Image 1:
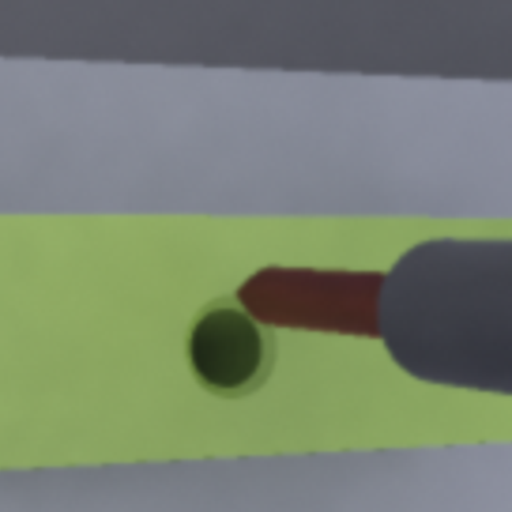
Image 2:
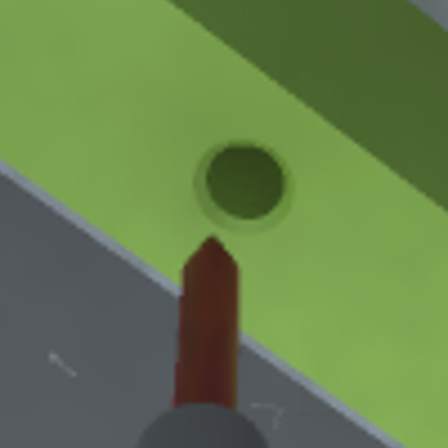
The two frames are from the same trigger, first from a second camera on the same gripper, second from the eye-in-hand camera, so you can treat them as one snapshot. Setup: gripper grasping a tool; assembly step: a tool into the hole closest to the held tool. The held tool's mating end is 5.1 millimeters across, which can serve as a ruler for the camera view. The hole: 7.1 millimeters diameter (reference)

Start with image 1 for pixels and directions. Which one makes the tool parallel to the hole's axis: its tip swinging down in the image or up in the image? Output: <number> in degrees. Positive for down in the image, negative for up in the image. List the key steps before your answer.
Tip at [238, 293]
30 mm back along its center line: [385, 305]
If it were straight, that would be at [413, 258]
The difference has a component of 42.2 px down in the image
At about 13.23 px/mm, that's 42.2 / 13.23 = 3.2 mm
Its rear end leans asin(3.2 / 30) = 6° that way, so its tip points up in the image
Final answer: +6

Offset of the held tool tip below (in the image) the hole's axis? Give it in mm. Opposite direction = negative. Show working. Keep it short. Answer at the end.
Tip at [238, 293], hole at [231, 347]
Gap along the axis ≈ 2.3 mm
Pushed straight in, it lands at [227, 295]
Its miss has a component of 51.7 px up in the image
Scale that way ≈ 11.35 px/mm
Offset = 51.7 / 11.35 = 4.6 mm
Final answer: -4.6

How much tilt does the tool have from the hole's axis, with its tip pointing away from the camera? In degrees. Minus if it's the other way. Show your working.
If it were straight, the tool would be seen about 27° from end-on
It's seen about 22° from end-on
Its rear end leans 27 - 22 = 5° toward the camera, so its tip points away from the camera
Final answer: +5

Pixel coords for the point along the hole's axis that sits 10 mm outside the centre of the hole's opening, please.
[283, 338]

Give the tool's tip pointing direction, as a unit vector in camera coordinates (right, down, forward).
[-0.45, 0.03, 0.89]

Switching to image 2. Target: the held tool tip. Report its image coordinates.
[212, 238]

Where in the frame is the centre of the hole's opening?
[243, 187]

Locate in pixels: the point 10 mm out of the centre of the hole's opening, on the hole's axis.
[226, 241]

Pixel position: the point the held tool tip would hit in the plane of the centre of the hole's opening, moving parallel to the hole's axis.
[216, 226]
